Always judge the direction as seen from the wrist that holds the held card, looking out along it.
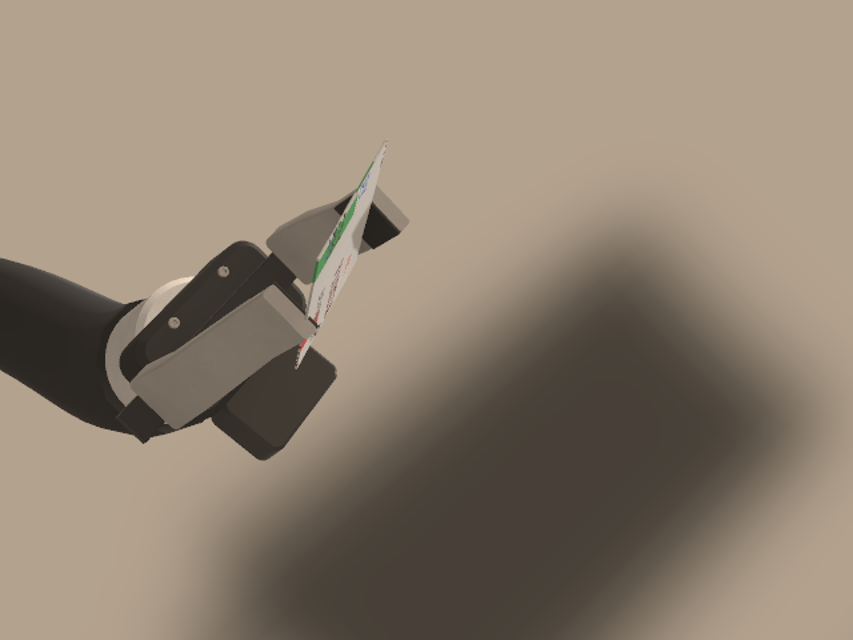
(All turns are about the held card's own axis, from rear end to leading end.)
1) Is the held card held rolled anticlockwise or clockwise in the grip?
clockwise
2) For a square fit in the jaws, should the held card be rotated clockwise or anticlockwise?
anticlockwise
